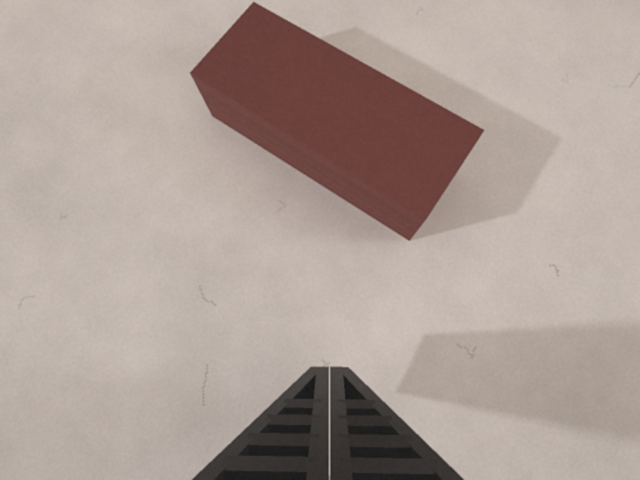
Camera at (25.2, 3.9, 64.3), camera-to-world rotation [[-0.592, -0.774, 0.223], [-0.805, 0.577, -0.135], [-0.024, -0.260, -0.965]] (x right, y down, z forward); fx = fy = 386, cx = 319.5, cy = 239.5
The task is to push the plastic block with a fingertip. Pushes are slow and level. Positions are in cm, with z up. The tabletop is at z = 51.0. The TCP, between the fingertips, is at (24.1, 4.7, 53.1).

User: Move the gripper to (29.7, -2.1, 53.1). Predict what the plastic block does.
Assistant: It slides, and turns counterclockwise by about 35° (seen from above).
